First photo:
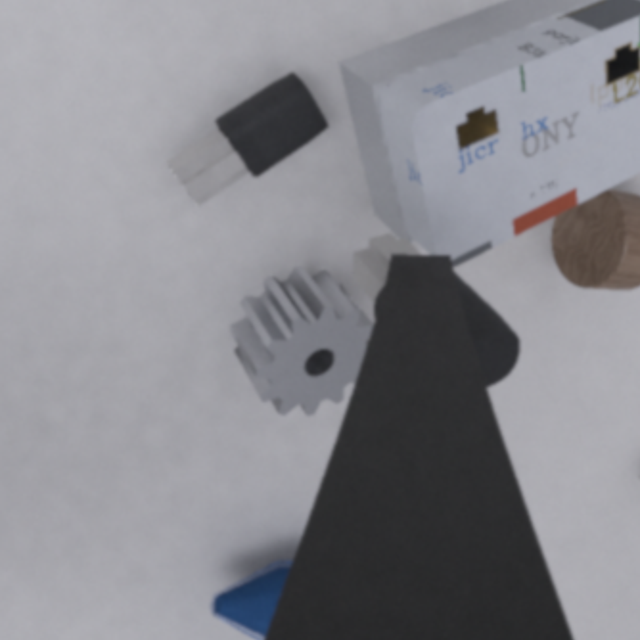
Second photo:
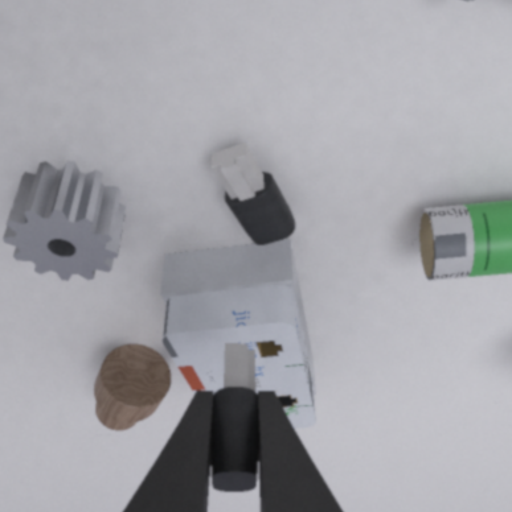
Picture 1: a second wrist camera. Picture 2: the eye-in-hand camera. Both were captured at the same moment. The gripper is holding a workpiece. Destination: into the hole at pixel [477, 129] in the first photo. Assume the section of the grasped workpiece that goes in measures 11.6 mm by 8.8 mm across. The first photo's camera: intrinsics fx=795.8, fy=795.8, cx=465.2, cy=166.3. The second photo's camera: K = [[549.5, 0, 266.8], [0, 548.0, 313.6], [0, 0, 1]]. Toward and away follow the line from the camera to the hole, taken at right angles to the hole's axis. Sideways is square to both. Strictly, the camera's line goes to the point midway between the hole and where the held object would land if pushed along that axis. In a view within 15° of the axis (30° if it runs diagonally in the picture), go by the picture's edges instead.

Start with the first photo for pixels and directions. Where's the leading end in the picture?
[379, 258]
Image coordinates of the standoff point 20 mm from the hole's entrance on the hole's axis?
[525, 161]
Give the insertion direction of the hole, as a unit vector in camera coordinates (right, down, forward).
[-0.53, -0.40, 0.75]
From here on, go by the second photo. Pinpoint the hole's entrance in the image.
[267, 349]
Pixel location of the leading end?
[236, 353]
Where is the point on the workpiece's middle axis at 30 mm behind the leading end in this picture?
[234, 452]
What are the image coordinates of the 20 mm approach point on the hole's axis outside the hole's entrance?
[268, 397]
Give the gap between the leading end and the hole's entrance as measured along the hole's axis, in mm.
24.4 mm
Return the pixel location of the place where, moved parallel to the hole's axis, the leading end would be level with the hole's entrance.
[237, 286]
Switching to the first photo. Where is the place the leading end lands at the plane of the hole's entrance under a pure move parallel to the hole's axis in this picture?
[331, 206]
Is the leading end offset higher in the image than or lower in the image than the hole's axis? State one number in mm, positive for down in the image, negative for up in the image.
36.3
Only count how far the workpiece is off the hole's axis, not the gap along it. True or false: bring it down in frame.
False
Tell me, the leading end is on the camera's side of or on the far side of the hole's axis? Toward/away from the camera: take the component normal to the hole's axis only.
Camera's side
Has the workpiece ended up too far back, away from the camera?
No
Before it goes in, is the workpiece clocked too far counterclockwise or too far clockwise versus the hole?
clockwise
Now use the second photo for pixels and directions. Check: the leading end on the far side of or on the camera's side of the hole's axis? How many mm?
Camera's side, 39.7 mm
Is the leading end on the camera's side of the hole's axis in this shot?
Yes
